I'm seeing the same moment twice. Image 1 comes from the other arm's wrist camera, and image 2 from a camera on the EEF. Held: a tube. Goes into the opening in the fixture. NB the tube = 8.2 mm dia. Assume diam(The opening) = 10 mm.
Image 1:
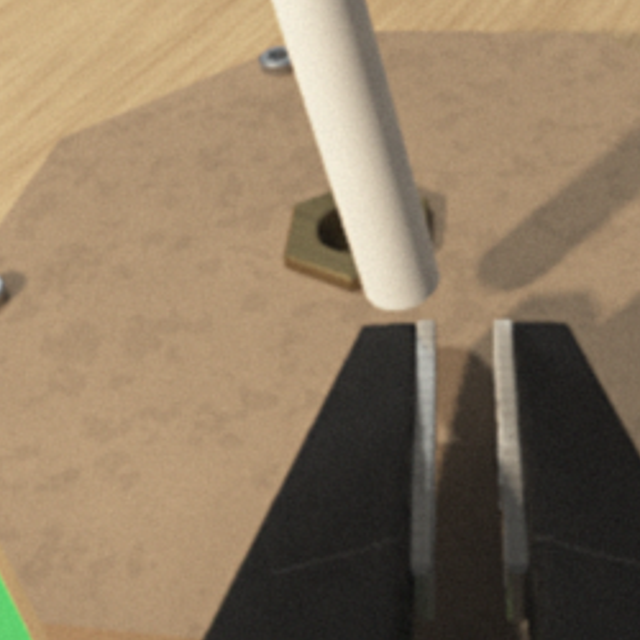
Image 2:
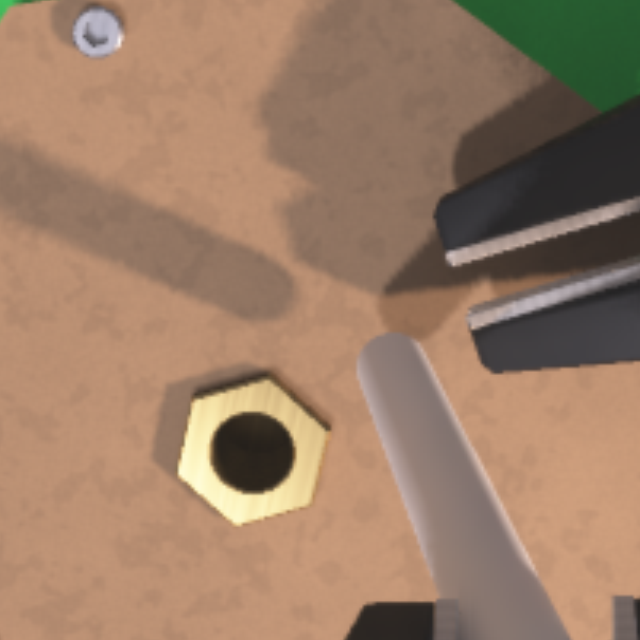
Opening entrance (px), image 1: [357, 224]
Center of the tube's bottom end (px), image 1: [402, 281]
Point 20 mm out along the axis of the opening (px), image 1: [336, 88]
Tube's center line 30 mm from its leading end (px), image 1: [337, 59]
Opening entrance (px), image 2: [252, 453]
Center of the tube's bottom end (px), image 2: [391, 366]
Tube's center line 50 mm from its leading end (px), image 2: [469, 543]
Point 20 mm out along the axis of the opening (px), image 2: [241, 506]
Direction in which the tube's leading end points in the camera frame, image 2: [-0.19, -0.23, 0.96]
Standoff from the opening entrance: 7 mm
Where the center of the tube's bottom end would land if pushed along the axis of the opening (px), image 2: [390, 351]
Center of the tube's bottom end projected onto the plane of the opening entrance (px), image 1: [409, 333]
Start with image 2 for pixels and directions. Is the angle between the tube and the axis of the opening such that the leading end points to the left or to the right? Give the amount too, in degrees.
Left, 7°
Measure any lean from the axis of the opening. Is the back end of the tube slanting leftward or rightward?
It slants rightward.
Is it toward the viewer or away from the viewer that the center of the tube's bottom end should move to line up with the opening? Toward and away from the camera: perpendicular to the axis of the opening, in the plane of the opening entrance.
Away
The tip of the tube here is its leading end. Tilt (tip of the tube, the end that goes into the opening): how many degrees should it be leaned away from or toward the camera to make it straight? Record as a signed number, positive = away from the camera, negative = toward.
4°
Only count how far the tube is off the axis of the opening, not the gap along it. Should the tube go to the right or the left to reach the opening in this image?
The left
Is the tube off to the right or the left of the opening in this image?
The right
